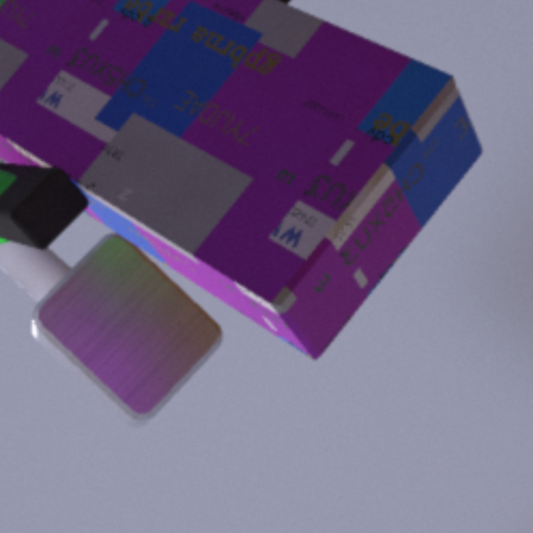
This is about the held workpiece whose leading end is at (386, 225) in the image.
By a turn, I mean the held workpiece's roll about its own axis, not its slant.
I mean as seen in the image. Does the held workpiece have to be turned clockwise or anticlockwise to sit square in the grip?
clockwise
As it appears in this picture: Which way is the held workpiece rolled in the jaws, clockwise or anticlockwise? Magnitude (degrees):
7 degrees anticlockwise
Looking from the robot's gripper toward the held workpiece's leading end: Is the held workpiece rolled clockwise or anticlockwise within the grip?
clockwise
